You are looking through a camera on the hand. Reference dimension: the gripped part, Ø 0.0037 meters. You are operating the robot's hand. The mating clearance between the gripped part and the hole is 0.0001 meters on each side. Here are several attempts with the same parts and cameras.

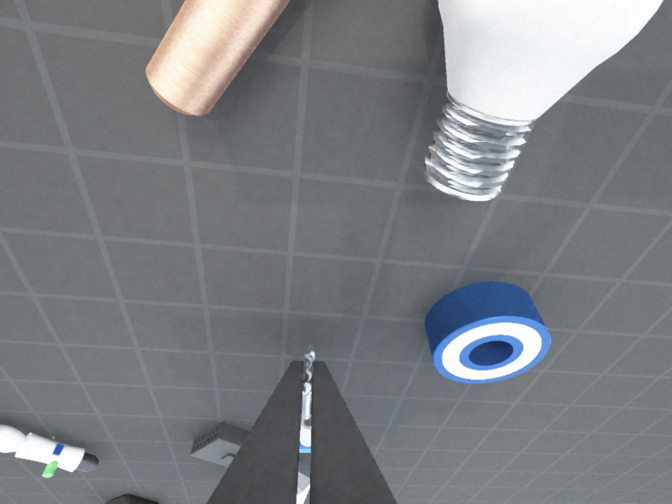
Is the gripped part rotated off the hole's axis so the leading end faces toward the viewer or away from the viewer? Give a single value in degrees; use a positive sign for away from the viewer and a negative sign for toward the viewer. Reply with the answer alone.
4
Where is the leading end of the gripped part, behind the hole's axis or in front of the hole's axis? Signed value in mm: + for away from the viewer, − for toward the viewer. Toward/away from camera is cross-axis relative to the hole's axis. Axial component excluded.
0.3
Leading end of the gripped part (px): (305, 415)
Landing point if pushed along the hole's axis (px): (305, 420)
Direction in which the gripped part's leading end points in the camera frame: [-0.08, 0.70, 0.71]

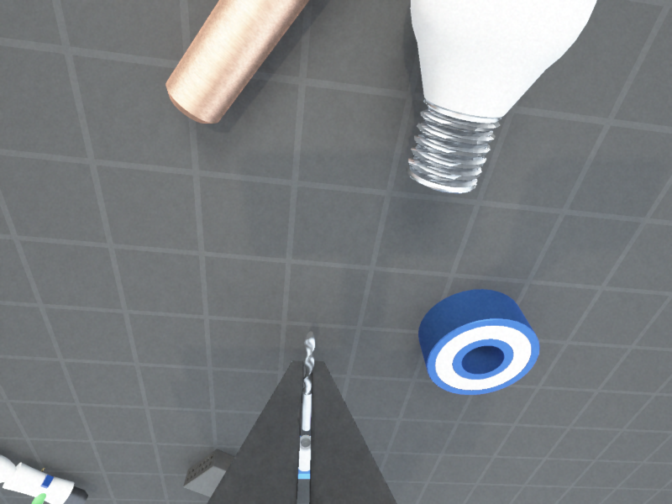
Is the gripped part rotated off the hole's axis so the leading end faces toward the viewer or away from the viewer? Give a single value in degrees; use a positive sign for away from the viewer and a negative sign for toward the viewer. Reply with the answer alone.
0
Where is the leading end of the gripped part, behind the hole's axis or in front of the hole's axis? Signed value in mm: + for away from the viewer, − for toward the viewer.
0.0
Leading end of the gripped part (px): (306, 426)
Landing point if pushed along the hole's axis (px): (305, 442)
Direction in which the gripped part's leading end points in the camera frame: [-0.07, 0.83, 0.55]

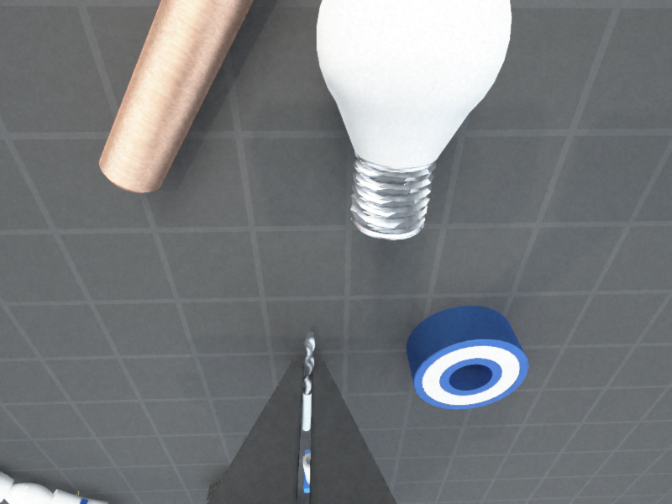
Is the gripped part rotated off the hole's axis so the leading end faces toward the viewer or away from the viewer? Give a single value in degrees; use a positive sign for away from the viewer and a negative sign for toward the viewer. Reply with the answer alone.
-1
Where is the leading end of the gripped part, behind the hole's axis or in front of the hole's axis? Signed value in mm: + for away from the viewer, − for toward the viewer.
2.6
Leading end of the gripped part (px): (306, 426)
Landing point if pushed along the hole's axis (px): (311, 453)
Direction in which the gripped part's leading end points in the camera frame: [-0.07, 0.83, 0.55]

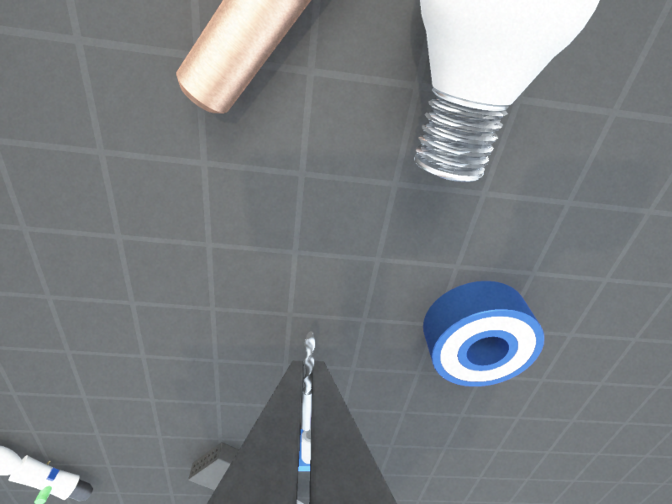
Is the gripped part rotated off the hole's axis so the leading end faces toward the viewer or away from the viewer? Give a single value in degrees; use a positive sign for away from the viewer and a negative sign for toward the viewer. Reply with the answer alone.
0
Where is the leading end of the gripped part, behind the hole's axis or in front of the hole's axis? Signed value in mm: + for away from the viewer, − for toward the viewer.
-2.2
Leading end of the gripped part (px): (306, 426)
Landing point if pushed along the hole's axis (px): (305, 439)
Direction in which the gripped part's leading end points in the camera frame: [-0.07, 0.83, 0.55]
